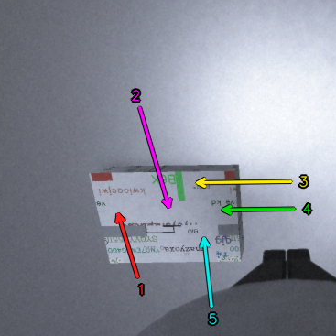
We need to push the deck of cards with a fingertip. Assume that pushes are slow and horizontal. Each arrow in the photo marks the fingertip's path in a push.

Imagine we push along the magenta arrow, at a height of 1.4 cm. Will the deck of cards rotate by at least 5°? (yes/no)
no
